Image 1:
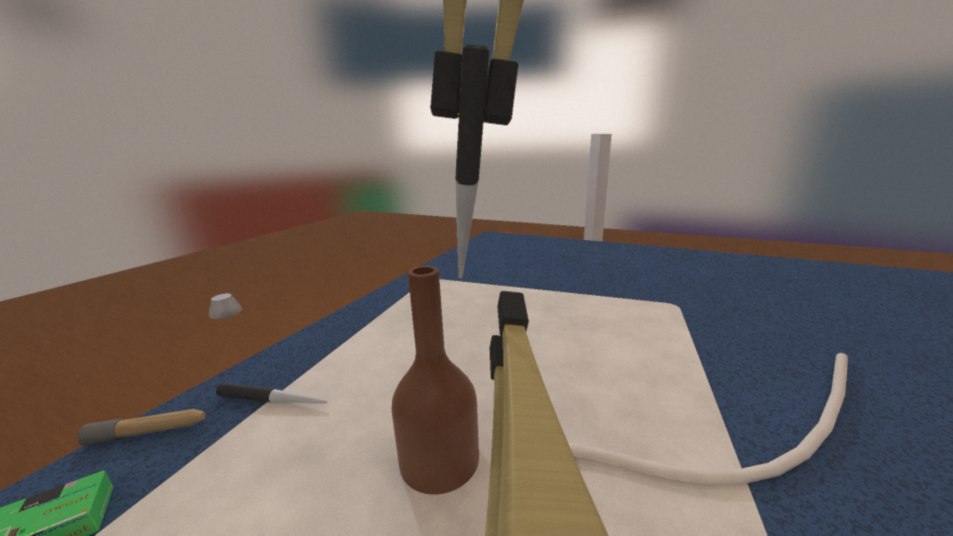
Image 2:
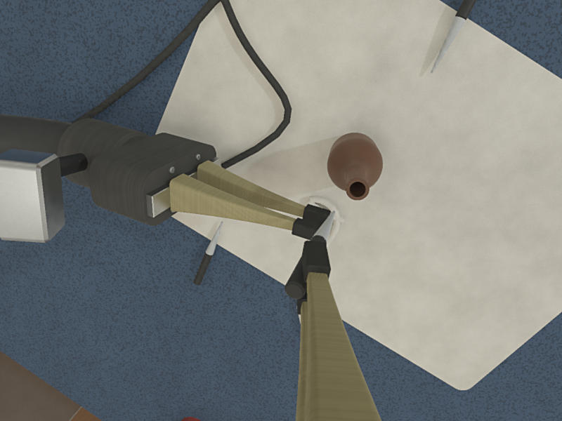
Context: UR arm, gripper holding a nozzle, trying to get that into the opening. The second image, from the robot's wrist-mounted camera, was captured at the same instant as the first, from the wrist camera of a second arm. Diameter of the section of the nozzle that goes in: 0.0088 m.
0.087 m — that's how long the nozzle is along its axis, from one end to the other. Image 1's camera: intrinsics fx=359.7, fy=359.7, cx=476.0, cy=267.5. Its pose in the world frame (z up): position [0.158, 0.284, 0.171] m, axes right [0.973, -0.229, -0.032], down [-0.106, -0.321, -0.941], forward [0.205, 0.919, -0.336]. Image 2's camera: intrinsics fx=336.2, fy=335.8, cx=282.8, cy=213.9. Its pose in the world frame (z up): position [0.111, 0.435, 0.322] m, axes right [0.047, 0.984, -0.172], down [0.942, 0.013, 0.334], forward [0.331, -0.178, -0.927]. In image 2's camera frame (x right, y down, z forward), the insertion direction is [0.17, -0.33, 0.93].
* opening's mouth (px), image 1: (423, 270)
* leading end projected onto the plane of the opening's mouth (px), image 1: (460, 277)
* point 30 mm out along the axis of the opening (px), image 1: (417, 206)
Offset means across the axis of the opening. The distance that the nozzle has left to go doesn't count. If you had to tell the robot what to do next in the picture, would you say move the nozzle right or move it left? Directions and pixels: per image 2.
I'd say move it right.
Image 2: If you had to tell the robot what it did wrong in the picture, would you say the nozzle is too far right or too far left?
I'd say it's too far left.
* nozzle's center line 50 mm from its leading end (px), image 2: (314, 249)
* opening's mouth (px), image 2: (357, 189)
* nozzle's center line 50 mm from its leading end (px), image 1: (468, 160)
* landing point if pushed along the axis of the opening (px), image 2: (333, 211)
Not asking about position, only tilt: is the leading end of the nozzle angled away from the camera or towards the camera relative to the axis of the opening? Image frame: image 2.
towards
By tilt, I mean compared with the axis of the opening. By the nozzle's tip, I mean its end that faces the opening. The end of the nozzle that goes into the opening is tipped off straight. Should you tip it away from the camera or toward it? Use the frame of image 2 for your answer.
away
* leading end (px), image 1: (460, 277)
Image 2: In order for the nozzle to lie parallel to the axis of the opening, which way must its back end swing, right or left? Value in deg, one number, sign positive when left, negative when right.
-9
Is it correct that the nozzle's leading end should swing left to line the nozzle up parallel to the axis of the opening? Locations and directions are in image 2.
yes
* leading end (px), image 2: (333, 211)
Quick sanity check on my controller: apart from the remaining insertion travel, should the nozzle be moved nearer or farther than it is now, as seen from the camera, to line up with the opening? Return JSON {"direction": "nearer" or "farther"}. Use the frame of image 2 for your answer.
{"direction": "nearer"}
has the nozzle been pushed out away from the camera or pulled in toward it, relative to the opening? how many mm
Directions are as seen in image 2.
pushed out away from the camera, 14.6 mm
